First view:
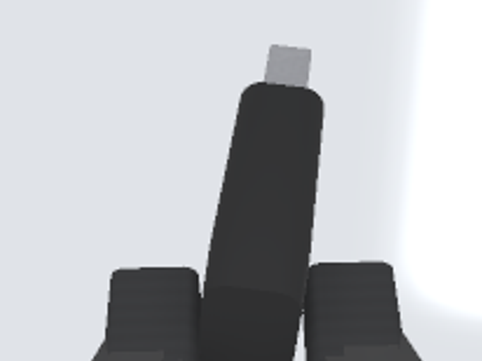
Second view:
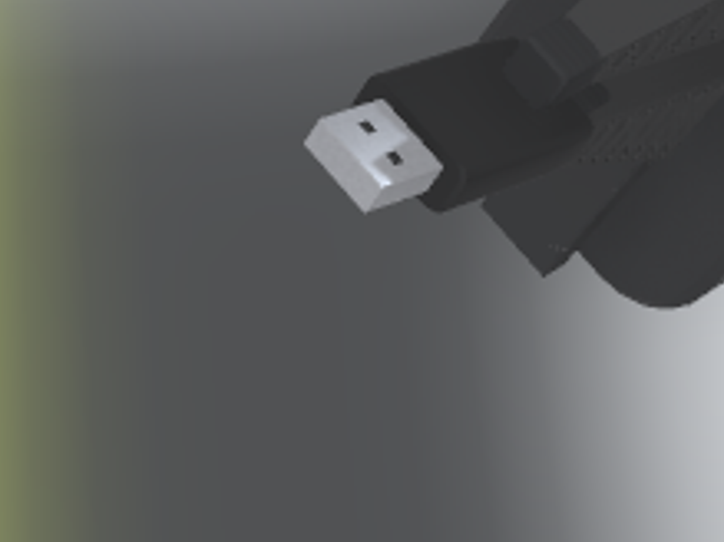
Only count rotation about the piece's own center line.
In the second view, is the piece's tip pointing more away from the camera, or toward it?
Toward
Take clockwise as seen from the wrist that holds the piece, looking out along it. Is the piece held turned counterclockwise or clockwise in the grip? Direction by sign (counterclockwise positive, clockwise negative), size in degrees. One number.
-5.1
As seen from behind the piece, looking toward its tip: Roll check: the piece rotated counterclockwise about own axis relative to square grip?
No
